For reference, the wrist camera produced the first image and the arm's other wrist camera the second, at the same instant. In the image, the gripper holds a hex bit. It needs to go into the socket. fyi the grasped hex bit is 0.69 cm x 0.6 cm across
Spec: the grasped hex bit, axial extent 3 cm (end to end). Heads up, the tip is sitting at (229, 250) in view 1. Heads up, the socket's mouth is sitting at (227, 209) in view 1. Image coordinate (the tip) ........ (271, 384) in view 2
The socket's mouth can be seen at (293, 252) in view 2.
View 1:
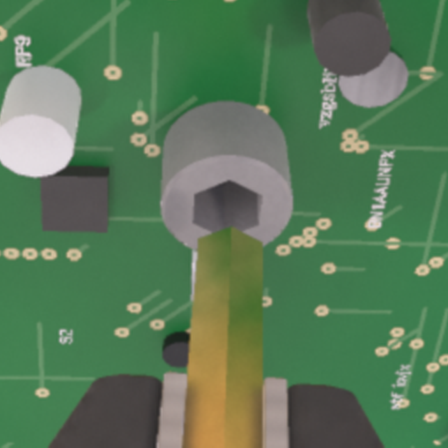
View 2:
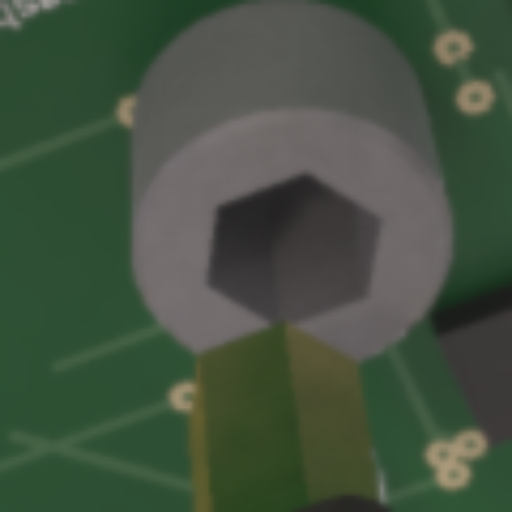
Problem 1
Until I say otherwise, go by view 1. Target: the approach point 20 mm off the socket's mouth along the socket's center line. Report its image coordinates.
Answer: (233, 371)
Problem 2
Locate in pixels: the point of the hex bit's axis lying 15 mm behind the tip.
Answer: (224, 382)
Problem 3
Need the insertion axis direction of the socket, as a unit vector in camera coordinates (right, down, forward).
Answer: [-0.06, -0.52, 0.85]
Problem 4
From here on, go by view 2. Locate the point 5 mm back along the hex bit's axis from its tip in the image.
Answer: (283, 481)
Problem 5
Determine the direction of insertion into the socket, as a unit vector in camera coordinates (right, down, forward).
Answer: [-0.04, -0.40, 0.92]
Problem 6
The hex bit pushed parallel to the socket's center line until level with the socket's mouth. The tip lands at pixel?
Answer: (260, 267)
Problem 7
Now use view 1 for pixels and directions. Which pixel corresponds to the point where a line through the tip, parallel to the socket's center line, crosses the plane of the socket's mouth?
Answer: (227, 198)
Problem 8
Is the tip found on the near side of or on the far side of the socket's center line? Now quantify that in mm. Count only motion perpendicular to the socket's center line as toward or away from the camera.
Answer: 2 mm to the near side
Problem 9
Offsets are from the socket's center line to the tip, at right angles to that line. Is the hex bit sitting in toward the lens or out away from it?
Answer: in
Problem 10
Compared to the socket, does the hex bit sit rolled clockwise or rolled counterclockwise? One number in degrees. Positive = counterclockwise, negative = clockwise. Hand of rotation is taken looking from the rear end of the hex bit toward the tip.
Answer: 0
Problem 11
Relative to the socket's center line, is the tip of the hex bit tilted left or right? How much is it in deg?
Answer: 3° right
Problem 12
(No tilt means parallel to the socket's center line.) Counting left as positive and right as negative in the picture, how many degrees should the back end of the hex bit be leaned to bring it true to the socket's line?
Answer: -3°
